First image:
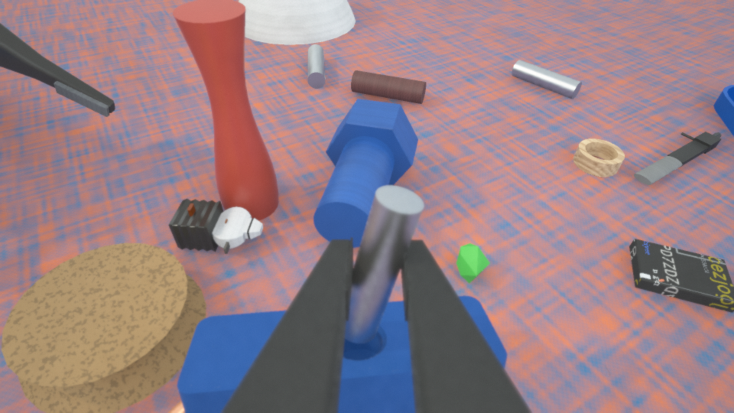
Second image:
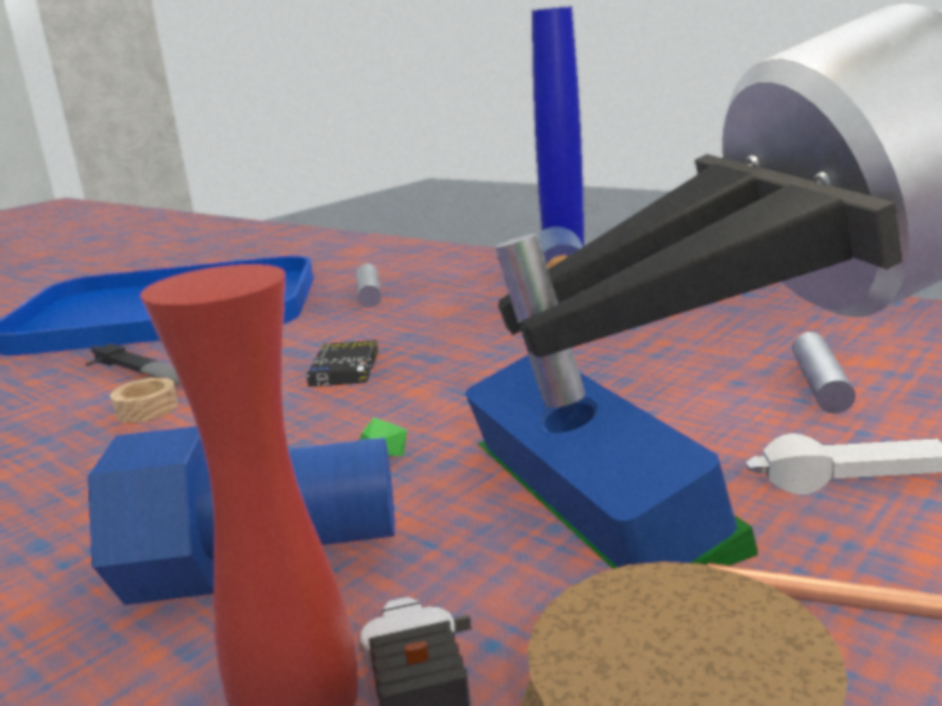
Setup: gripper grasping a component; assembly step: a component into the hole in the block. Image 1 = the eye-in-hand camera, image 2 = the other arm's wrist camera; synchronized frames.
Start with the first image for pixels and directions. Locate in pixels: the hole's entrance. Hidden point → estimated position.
(358, 338)
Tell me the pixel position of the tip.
(357, 326)
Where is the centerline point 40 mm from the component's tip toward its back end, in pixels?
(390, 228)
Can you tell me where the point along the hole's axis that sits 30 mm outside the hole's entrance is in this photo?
(356, 262)
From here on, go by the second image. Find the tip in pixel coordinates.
(564, 399)
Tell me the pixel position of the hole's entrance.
(568, 414)
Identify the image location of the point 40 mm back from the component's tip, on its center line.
(525, 271)
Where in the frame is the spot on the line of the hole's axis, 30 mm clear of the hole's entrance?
(538, 330)
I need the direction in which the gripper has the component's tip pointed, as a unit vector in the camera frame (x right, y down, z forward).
[0.30, 0.93, 0.19]
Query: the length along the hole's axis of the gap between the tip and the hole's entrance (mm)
6 mm
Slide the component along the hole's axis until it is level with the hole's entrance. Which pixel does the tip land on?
(569, 414)
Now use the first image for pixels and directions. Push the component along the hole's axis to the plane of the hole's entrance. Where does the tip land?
(357, 339)
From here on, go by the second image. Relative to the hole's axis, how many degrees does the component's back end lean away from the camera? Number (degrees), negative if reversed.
15
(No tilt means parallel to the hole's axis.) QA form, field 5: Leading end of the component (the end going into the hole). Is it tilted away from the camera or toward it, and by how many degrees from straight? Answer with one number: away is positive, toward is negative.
-15°
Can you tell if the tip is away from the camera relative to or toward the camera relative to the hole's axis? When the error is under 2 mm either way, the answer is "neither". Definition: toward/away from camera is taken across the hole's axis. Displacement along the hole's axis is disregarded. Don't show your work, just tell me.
neither
